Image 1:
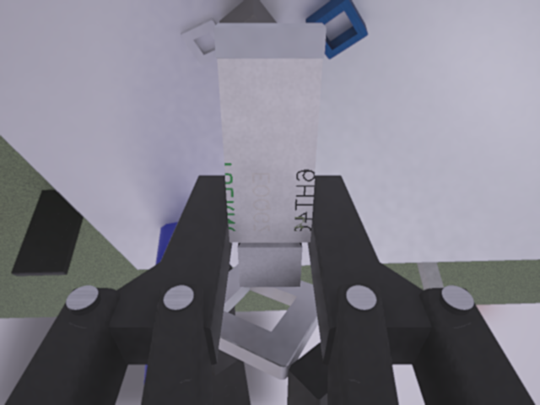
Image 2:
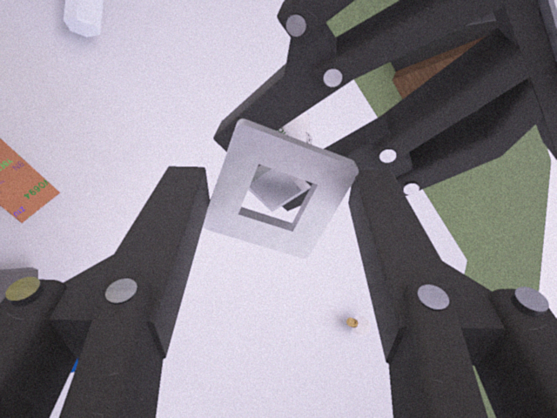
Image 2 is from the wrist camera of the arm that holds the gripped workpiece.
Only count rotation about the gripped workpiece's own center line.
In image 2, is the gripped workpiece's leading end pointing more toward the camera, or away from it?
away

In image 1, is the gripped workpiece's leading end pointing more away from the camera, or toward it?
toward

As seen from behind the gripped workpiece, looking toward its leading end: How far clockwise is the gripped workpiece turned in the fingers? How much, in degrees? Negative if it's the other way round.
21
